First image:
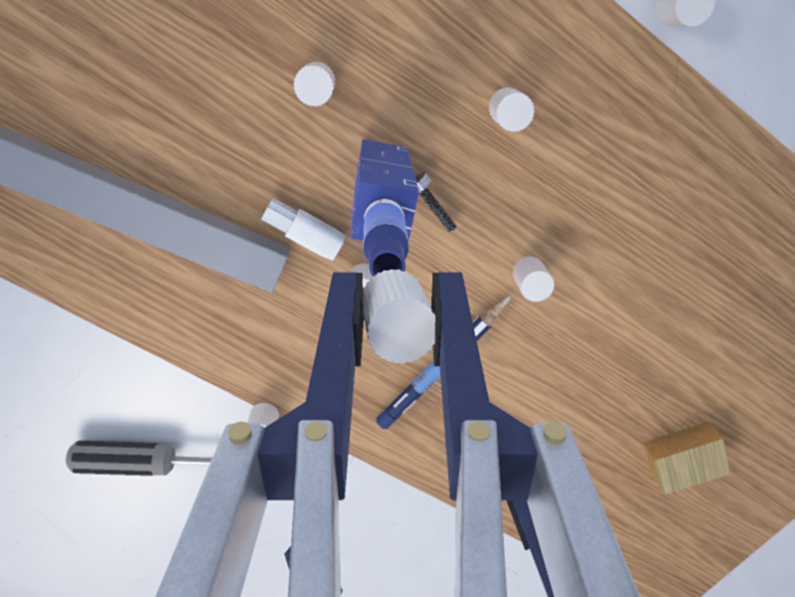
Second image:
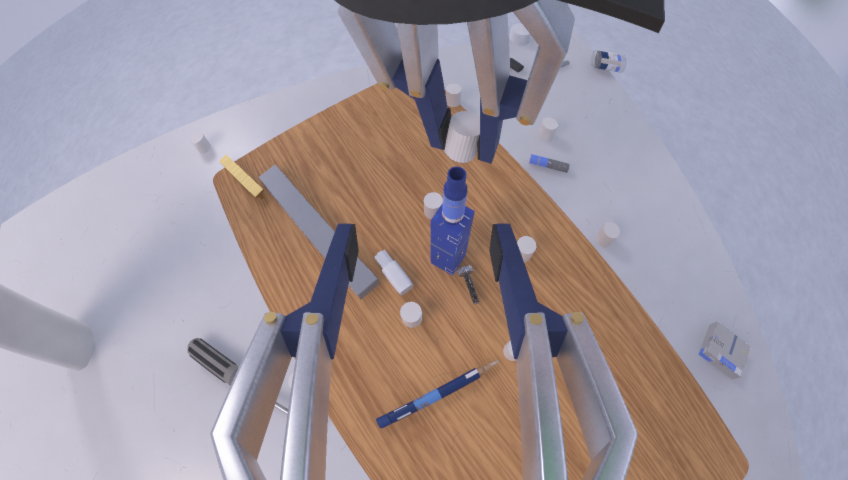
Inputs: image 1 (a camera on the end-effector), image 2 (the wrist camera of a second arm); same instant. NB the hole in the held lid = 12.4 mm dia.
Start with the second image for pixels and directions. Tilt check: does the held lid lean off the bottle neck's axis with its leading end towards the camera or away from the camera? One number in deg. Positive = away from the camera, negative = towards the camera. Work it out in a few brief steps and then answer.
Leading end at (460, 149)
20 mm back along its center line: (467, 126)
If it were straight, that would be at (463, 126)
The difference has a component of 1.0 px away from the camera
At about 1.43 px/mm, that's 1.0 / 1.43 = 0.7 mm
Its tail end leans asin(0.7 / 20) = 2° that way, so its leading end points towards the camera
So: -2
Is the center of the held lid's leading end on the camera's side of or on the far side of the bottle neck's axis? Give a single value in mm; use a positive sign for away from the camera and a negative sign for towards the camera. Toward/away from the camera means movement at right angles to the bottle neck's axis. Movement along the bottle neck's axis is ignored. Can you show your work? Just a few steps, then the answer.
The second image: leading end at (460, 149), bottle neck at (457, 173)
The first image: leading end at (392, 299), bottle neck at (387, 266)
Let g be the gap along the axis, d the offset away from the second image's camera, and s the offset to the right in the second image
s ≈ 0.8 mm
In the second image it looks 13.7 mm out along the axis: 0.56 g + 0.83 d = 13.7
In the first image it looks 9.4 mm out along the axis: 0.38 g - 0.91 d - 0.18 s = 9.4
Solving: g = 24.7 mm, d = -0.2 mm
So: -0.2
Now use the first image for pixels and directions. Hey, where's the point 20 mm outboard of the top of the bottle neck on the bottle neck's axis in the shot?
(389, 292)
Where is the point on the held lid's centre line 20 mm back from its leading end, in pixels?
(401, 327)
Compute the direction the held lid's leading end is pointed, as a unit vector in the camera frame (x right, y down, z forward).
[-0.13, -0.37, 0.92]
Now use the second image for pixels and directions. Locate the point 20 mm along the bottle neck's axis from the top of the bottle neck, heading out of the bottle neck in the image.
(458, 154)
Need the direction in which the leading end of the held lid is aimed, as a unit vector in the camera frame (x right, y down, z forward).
[-0.09, 0.43, 0.90]
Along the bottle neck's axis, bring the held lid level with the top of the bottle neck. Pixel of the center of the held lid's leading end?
(458, 174)
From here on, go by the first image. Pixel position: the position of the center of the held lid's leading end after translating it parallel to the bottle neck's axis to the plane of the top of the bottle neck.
(389, 267)
